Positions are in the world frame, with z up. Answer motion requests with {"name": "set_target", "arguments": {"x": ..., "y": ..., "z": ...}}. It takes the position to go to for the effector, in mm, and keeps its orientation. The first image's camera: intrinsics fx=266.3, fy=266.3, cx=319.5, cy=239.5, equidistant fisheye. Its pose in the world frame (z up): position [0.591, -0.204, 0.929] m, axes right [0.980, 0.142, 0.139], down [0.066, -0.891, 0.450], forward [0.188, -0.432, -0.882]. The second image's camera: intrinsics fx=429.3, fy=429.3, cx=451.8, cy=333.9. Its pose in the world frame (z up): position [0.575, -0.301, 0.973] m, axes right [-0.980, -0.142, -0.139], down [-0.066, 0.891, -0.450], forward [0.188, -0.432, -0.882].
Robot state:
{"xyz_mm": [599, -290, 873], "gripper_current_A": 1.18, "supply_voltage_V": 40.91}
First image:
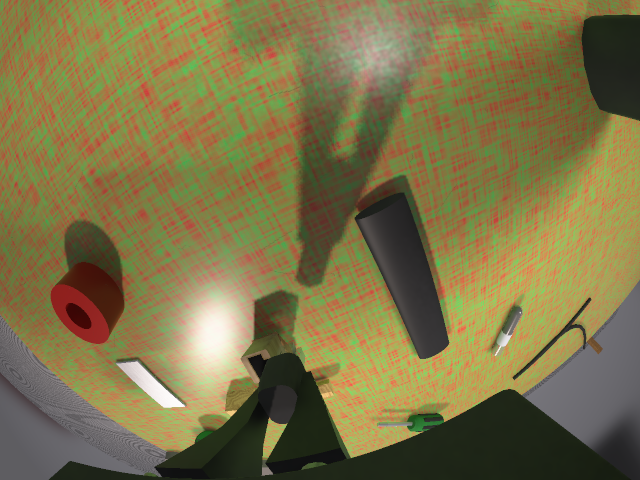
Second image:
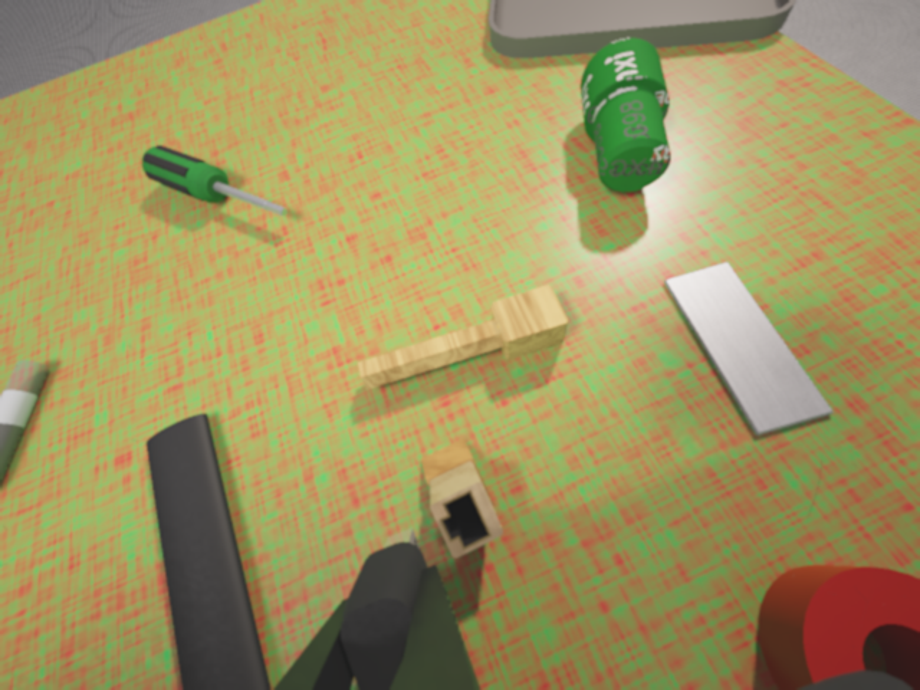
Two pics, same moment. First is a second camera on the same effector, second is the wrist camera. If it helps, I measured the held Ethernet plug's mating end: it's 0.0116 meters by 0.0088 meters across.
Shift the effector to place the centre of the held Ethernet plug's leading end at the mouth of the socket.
{"name": "set_target", "arguments": {"x": 585, "y": -300, "z": 873}}
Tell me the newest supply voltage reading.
40.91 V
